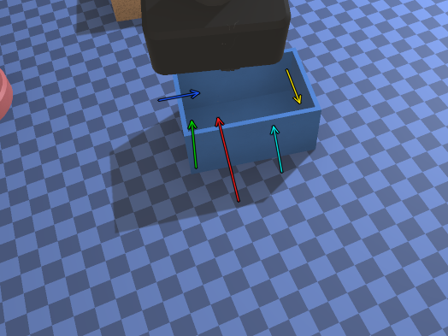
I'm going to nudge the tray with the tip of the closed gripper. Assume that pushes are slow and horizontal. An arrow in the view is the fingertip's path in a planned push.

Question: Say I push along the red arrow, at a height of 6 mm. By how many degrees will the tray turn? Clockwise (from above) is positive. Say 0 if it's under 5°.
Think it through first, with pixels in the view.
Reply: The push goes from (238, 201) to (218, 118).
In the view, it goes mostly up.
The center of mass is at (244, 113). Projected to the push's height, it's at (244, 125).
The push's line passes left of the center of mass.
Pushing up, left of the center of mass, turns it clockwise.
Answer: 33
